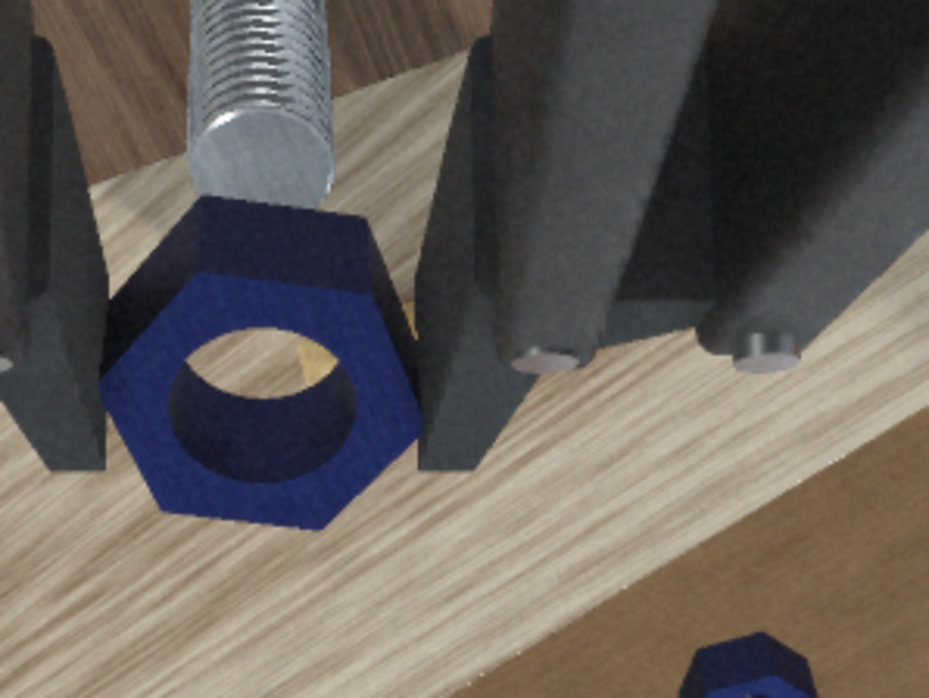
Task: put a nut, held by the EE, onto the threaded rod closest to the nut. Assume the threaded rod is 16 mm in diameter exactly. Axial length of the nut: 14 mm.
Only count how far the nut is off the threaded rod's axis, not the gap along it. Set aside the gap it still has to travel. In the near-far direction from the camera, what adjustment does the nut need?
Move it farther from the camera.
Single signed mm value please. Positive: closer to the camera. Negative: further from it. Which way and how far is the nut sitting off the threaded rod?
3.0
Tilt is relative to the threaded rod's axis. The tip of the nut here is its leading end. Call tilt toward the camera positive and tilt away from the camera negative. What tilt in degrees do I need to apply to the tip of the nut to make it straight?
+5°
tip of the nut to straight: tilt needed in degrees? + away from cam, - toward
-5°
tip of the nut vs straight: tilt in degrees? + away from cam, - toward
+5°
